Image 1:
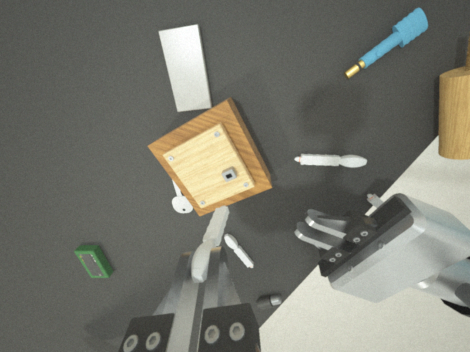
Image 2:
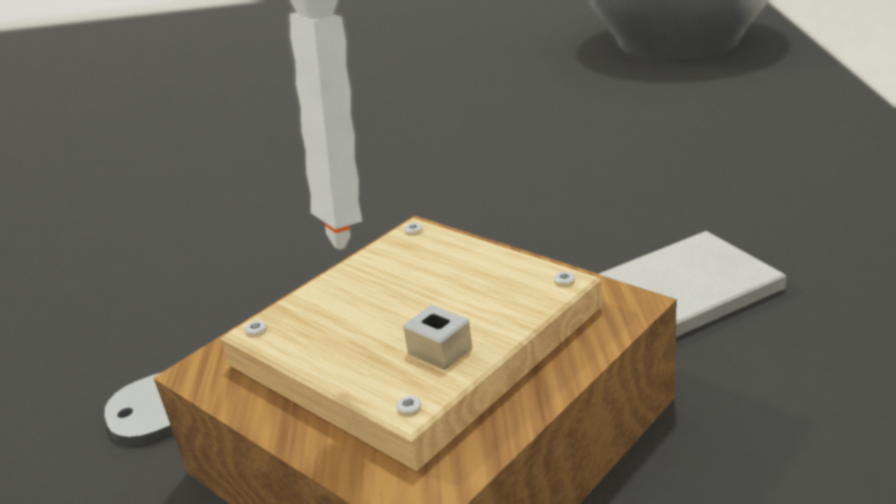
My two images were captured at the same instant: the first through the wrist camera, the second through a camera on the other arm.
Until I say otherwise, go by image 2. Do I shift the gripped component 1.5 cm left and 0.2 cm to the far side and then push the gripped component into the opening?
Not yet. That move goes the wrong way. Tilt the gripped component's rear end 5° left and 4° to the near side, pivoting on its leading end. Turn it 14° counterclockwise, as seen from its rear end. Shift the gripped component 1.5 cm right and 0.2 cm to the far side. Then guide it straight in.
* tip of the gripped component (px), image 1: x=224, y=206
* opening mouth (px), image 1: x=228, y=176
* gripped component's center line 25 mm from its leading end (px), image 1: x=216, y=226
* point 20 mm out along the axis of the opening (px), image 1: x=225, y=189
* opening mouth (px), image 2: x=435, y=321
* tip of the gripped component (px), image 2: x=339, y=247
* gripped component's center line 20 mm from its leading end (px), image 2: x=328, y=137
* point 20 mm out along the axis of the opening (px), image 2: x=422, y=229
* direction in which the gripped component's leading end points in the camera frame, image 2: [0.04, 0.90, 0.44]
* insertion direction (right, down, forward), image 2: [0.11, 0.86, 0.50]
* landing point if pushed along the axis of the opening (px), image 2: x=358, y=340
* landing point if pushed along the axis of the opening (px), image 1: x=227, y=191
